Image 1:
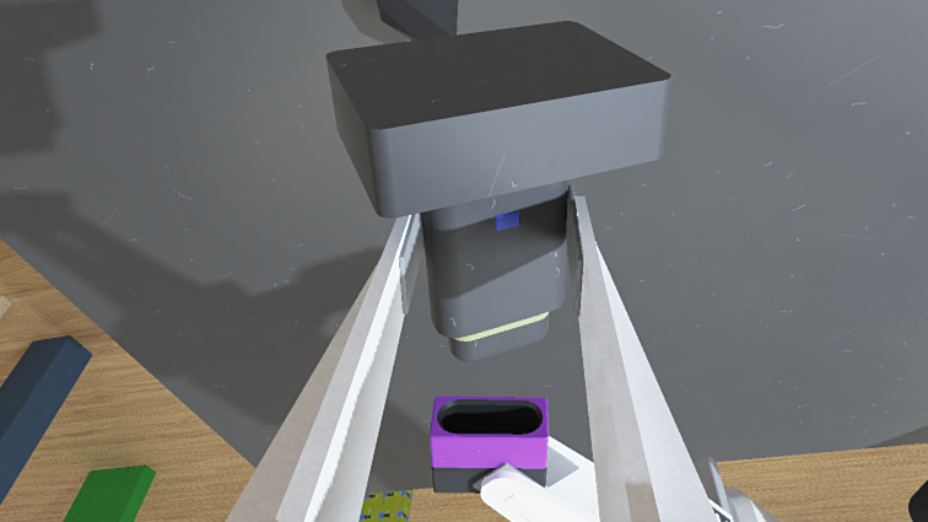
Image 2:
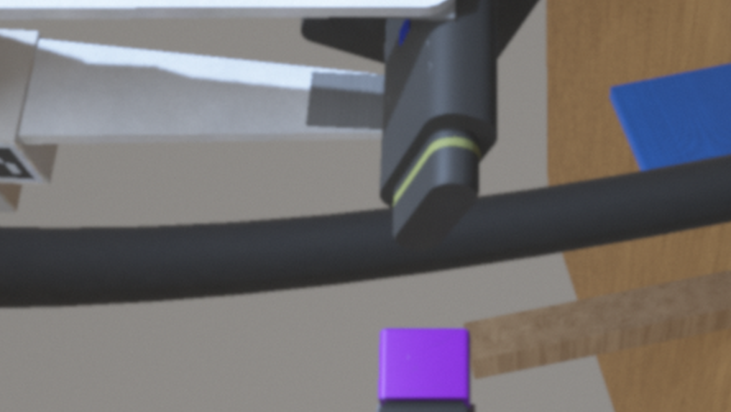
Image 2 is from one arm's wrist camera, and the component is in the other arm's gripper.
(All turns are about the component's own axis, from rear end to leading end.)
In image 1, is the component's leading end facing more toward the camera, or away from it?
Away
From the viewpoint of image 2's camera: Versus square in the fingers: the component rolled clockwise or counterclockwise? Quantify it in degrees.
Clockwise, 24°
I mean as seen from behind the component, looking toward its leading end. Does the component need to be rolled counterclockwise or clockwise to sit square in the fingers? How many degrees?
Clockwise, 24°
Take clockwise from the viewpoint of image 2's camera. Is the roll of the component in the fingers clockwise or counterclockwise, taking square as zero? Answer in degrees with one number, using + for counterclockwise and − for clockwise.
-24
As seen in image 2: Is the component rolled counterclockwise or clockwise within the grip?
Clockwise
